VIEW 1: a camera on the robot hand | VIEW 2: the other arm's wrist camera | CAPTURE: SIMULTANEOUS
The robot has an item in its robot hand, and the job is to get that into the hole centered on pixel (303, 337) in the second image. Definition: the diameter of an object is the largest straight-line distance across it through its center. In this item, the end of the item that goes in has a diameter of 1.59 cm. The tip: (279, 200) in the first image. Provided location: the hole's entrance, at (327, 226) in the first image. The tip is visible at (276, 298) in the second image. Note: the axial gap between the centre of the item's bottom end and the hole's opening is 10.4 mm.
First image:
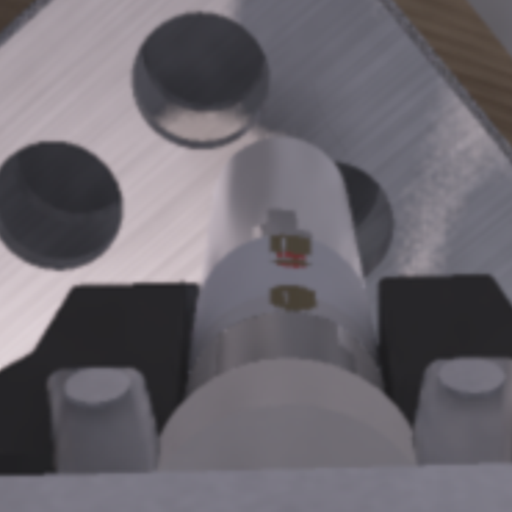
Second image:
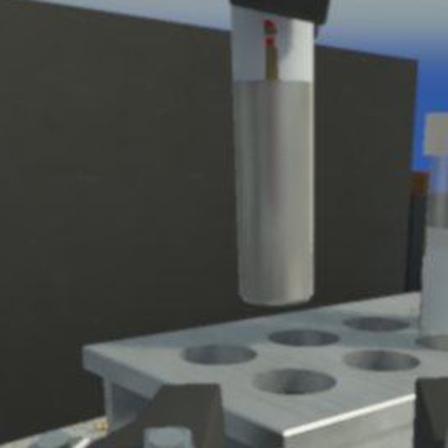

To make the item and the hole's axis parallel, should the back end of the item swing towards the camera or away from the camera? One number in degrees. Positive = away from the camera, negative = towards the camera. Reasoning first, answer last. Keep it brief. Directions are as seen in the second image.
If it were straight, the item would be seen about 79° from end-on
It's seen about 78° from end-on
Its back end leans 79 - 78 = 1° towards the camera, so its tip points away from the camera
=> 1
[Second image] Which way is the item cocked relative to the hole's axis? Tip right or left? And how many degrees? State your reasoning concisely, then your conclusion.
Tip at (276, 298)
50 mm back along its center line: (272, 47)
If it were straight, that would be at (278, 48)
The difference has a component of 6.0 px left
At about 5.06 px/mm, that's 6.0 / 5.06 = 1.2 mm
Its back end leans asin(1.2 / 50) = 1° that way, so its tip points right
=> Right, 1°
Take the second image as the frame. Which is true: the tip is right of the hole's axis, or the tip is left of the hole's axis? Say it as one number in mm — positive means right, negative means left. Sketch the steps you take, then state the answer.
Tip at (276, 298), hole at (303, 337)
Gap along the axis ≈ 10.4 mm
Pushed straight in, it lands at (275, 344)
Its miss has a component of 27.5 px left
Scale that way ≈ 4.39 px/mm
Offset = 27.5 / 4.39 = 6.3 mm
=> -6.3
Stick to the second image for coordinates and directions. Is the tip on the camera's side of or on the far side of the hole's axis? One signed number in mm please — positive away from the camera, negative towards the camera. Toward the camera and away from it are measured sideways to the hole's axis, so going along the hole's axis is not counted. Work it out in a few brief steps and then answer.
The second image: tip at (276, 298), hole at (303, 337)
The first image: tip at (279, 200), hole at (327, 226)
Let g be the gap along the axis, d the offset away from the second image's camera, and s the offset to the right in the second image
s ≈ -6.3 mm
In the second image it looks 8.5 mm out along the axis: 0.97 g + 0.24 d = 8.5
In the first image it looks -5.0 mm across the axis (right is positive): 0.98 d - 0.19 s = -5.0
Solving: g = 10.3 mm, d = -6.3 mm
=> -6.3
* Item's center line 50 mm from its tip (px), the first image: (283, 341)
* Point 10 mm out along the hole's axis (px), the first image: (331, 250)
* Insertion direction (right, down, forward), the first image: [-0.02, -0.36, 0.93]
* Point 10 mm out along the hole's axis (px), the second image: (304, 295)
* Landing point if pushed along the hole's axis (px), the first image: (278, 178)
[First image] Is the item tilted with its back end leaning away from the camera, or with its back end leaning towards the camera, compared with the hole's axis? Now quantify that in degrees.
Towards, 1°
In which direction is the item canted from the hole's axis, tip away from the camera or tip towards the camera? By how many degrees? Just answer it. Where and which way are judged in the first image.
Away, 1°
